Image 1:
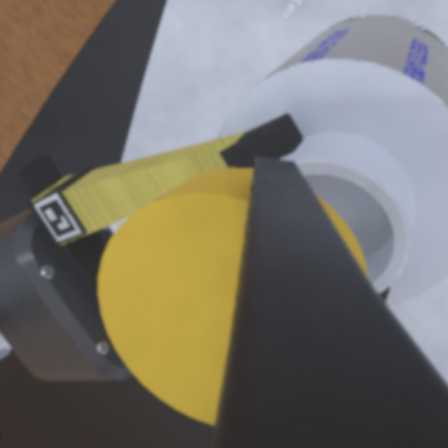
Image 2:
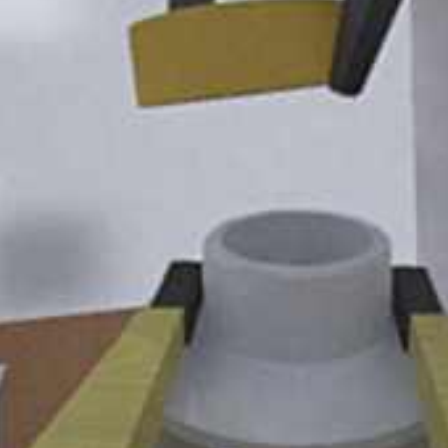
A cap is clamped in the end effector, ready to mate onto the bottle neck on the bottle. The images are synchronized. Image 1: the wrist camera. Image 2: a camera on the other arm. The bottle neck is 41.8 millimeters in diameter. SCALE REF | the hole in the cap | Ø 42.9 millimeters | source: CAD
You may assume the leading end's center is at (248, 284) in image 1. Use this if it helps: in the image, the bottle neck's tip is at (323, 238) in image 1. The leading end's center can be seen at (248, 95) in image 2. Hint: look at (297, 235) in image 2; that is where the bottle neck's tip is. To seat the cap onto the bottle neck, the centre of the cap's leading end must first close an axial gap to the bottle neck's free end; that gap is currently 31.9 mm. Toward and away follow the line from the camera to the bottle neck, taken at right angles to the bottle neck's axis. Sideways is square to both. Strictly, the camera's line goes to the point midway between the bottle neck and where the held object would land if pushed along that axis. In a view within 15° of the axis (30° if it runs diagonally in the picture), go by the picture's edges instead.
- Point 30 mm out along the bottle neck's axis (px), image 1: (290, 314)
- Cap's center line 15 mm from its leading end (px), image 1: (220, 321)
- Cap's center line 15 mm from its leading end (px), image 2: (239, 24)
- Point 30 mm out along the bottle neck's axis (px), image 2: (297, 102)
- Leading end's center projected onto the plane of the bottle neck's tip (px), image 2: (250, 240)
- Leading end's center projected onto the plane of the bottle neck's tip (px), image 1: (292, 208)

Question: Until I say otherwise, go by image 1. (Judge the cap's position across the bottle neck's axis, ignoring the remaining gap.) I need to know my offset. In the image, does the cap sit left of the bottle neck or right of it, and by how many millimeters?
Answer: Left of it, 9.8 mm

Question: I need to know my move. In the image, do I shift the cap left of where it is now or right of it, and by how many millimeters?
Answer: Right of it, 9.8 mm

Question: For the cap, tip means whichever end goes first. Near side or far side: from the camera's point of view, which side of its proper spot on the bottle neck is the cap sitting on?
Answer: Near side

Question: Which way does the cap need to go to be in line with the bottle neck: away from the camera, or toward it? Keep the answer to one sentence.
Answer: It needs to go away from the camera.

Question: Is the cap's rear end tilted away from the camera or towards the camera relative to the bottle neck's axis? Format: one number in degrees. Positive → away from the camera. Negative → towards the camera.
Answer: -9.2
